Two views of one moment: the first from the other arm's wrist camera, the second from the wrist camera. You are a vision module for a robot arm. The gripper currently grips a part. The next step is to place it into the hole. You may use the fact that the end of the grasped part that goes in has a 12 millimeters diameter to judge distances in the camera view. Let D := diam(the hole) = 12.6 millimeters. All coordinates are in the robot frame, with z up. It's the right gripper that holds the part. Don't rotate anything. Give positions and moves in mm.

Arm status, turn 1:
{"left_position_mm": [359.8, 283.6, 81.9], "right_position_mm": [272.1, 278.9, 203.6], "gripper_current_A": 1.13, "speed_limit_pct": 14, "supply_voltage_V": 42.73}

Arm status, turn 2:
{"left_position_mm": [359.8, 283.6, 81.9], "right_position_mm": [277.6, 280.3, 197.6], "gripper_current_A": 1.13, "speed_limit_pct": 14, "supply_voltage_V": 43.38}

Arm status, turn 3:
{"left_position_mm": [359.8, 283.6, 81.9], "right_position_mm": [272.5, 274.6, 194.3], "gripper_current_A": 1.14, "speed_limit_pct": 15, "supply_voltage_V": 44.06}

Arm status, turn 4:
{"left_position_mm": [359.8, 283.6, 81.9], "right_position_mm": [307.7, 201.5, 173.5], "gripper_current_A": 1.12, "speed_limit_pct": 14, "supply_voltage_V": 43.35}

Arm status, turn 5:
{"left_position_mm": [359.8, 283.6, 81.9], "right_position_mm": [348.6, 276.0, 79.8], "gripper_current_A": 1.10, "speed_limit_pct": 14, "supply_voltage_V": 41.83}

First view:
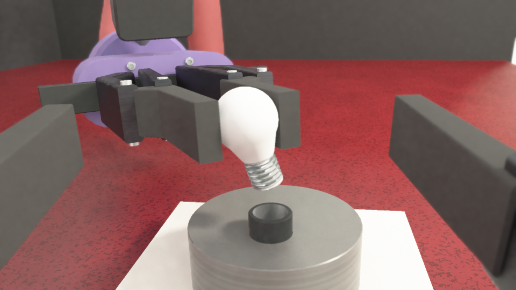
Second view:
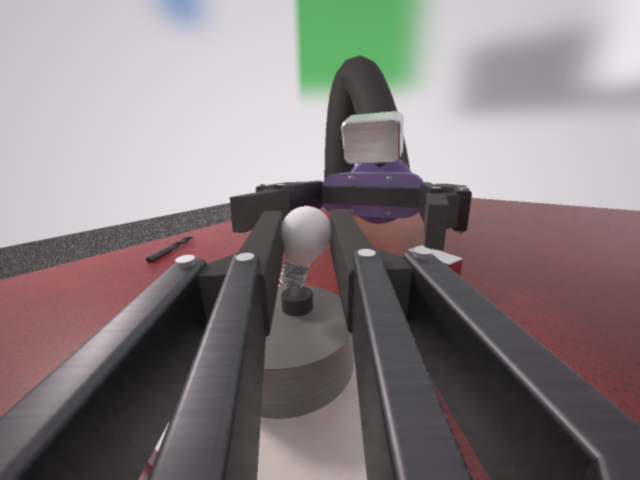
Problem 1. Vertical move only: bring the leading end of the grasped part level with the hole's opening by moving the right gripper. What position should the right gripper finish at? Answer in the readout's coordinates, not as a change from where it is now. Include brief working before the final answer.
Now at [348.6, 276.0, 79.8]
Move by [0.0, 0.0, -8.8]
x: 348.6 + 0.0 = 348.6
y: 276.0 + 0.0 = 276.0
z: 79.8 - 8.8 = 71.0
=> [348.6, 276.0, 71.0]
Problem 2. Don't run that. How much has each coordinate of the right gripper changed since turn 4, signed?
[40.9, 74.5, -93.7]
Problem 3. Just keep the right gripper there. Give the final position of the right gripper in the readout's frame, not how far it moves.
[348.6, 276.0, 79.8]
